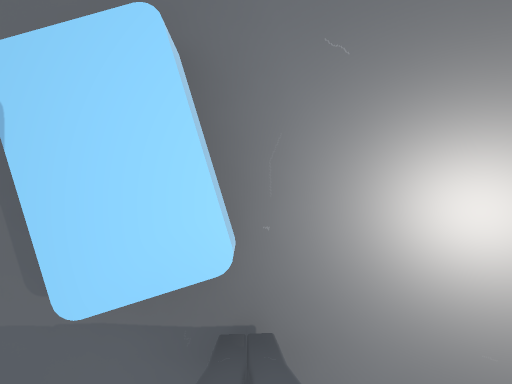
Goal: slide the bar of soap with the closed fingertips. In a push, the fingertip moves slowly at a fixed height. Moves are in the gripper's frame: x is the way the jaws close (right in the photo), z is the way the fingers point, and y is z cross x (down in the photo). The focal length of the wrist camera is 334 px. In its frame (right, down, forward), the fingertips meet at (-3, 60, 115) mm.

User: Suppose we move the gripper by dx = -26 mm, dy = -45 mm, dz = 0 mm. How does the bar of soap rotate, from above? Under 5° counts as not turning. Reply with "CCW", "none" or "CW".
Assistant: none
